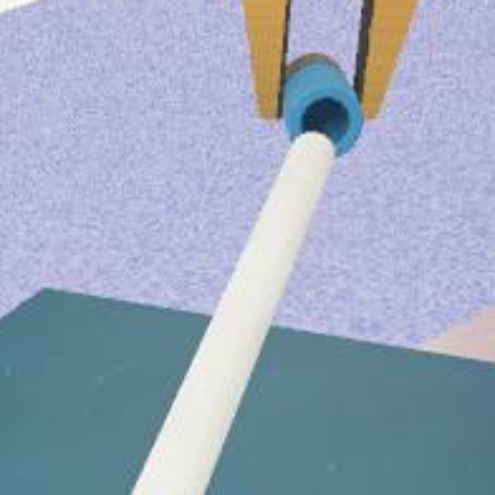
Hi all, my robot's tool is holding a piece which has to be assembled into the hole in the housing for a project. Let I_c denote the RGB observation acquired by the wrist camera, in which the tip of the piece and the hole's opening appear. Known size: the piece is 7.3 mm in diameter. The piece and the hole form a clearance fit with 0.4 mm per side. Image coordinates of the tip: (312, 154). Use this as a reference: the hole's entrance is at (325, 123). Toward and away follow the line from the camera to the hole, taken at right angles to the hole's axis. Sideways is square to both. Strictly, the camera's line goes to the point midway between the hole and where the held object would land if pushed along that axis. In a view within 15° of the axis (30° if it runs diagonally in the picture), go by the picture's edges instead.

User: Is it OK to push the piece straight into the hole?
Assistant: Not yet. Swing the piece's back end 17.1° to the right, pivoting on its tip. Shift the piece 4 mm to the right and 1 mm nearer to the camera. Then push it straight in.
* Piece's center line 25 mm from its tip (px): (282, 224)
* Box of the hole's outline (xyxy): [301, 99, 349, 148]
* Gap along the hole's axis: 10 mm
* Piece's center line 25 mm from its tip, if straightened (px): (330, 205)
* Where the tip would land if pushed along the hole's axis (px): (306, 136)
